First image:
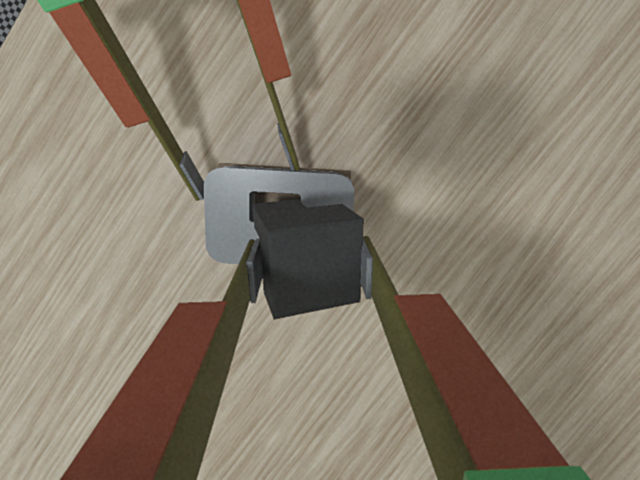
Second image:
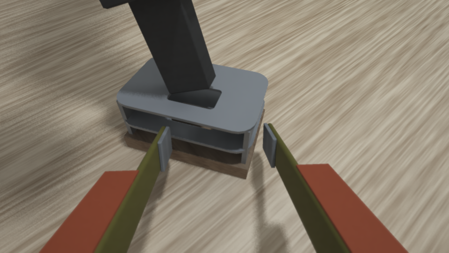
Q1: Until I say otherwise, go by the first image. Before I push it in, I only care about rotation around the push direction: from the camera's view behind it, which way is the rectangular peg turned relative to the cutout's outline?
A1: Counterclockwise

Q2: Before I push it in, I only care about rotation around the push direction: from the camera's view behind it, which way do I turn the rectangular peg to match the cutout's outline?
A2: Clockwise

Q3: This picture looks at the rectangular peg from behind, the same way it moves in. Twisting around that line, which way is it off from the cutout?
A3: Counterclockwise.

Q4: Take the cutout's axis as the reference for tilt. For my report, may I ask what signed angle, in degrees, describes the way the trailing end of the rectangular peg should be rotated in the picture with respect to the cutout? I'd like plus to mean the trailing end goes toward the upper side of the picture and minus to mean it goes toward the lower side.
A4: +6°

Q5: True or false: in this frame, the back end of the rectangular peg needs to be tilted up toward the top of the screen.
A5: True

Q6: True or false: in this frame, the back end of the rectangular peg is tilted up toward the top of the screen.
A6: False

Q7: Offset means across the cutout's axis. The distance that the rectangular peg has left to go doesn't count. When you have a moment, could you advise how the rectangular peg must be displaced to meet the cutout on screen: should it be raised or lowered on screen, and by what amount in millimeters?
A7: Raised, 2.3 mm

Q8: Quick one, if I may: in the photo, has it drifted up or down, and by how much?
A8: Down, 2.3 mm

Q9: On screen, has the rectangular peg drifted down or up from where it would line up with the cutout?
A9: Down

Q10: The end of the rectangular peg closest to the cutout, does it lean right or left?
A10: It leans left.

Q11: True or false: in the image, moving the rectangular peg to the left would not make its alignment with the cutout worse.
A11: True

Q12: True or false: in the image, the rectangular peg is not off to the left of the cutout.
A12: True
